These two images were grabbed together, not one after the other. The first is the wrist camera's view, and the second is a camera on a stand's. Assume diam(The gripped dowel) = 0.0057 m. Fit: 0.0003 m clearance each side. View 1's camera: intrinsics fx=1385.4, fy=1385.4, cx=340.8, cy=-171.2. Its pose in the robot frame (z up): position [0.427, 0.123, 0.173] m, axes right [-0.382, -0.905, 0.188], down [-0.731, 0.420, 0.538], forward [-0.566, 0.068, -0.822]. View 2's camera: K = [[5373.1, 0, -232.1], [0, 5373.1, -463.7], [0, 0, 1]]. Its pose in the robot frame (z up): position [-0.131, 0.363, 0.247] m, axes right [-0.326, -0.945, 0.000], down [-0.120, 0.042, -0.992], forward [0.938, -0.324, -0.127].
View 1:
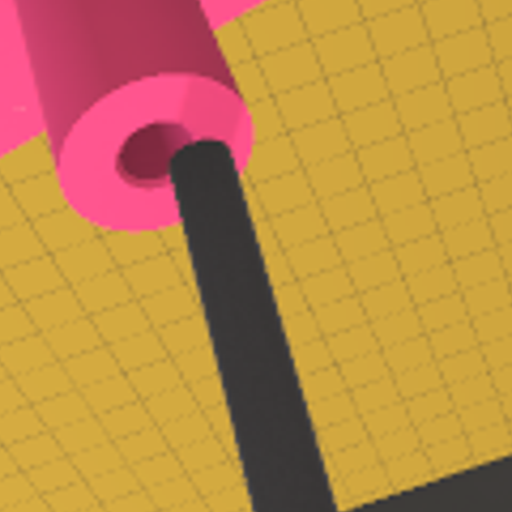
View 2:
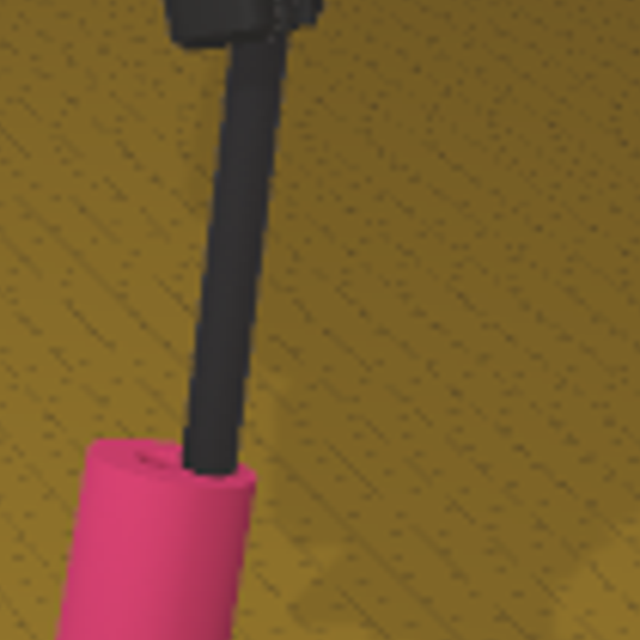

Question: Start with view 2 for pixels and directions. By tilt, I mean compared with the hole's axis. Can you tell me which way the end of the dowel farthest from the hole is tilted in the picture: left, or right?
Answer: Left

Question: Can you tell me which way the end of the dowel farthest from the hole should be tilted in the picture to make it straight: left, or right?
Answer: Right

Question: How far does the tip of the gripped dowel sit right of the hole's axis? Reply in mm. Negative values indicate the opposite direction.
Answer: +3.5

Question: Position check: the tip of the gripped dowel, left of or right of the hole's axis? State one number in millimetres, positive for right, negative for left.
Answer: +3.5

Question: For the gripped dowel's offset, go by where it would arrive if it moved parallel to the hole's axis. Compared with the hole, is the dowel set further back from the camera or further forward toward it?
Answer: Further forward

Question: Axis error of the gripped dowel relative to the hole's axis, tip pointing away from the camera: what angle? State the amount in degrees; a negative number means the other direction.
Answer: +8.5

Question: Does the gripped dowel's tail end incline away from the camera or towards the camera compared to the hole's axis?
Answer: Towards
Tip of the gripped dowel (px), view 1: (200, 161)
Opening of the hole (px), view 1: (158, 155)
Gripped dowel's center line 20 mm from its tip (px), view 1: (255, 365)
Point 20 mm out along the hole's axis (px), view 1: (220, 332)
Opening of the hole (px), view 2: (172, 462)
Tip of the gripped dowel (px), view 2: (208, 466)
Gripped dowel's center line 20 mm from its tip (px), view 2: (231, 275)
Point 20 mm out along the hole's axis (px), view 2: (205, 265)
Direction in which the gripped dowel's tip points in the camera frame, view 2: [-0.10, 0.97, 0.21]
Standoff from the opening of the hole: 0.6 mm
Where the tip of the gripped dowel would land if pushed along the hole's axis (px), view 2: (207, 471)
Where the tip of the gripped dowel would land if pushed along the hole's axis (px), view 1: (198, 157)

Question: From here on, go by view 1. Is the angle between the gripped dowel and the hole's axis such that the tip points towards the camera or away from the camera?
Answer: Towards

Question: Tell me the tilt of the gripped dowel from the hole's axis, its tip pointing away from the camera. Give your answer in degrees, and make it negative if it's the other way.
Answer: -7.6
